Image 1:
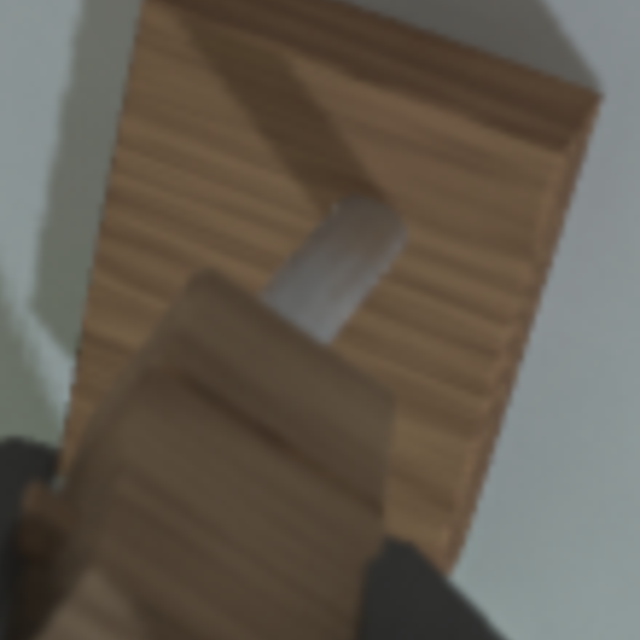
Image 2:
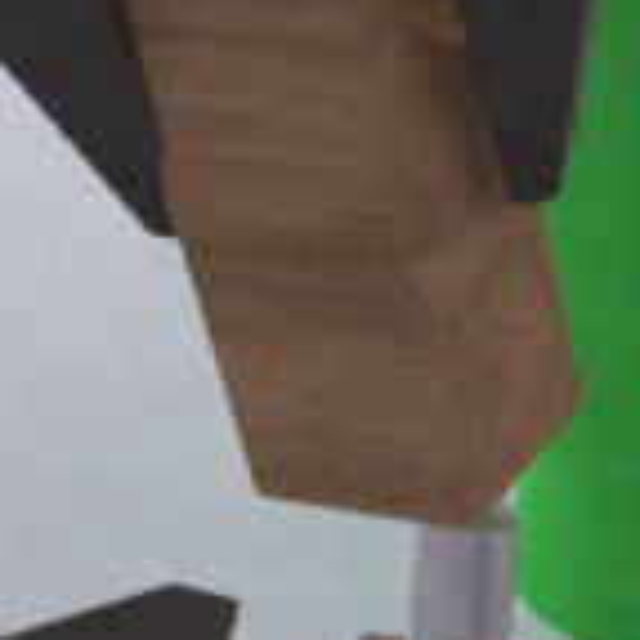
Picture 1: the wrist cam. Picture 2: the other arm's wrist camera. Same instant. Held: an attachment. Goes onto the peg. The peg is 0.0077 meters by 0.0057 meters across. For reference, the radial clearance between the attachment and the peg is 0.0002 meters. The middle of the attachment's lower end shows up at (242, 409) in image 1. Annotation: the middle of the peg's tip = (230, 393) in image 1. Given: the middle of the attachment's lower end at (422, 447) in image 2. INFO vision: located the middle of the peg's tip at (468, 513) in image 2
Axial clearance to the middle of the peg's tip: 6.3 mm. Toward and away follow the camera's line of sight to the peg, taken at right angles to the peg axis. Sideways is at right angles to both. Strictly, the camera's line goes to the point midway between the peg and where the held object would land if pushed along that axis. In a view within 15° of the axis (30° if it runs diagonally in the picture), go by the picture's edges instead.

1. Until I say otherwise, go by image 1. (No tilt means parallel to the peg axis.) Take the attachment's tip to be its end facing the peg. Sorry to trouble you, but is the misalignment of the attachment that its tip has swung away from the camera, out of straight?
Yes
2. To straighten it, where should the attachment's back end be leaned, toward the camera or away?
It should be leaned away from the camera.
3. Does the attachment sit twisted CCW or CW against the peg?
It sits twisted 21° CW.
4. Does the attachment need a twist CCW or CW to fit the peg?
It needs a 21° twist CCW.
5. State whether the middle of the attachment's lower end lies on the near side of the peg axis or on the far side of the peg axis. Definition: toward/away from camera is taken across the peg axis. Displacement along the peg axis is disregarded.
Near side
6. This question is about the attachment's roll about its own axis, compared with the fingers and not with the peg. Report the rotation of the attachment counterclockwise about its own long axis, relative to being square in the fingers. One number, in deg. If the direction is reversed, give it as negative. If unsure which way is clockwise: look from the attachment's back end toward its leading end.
-21
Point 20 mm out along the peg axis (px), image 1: (127, 518)
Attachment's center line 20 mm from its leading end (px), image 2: (357, 204)
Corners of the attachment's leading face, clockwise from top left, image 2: (375, 368), (592, 397), (474, 535), (249, 497)
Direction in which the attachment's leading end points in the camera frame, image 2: [0.18, 0.85, 0.50]
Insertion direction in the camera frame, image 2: [-0.09, 0.93, 0.36]
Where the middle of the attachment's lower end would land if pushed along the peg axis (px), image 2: (417, 527)
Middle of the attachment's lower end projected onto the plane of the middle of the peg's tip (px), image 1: (272, 372)
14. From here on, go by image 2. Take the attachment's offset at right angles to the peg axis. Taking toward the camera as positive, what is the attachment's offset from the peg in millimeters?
2.9 mm
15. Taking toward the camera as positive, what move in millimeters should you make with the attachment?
-2.9 mm
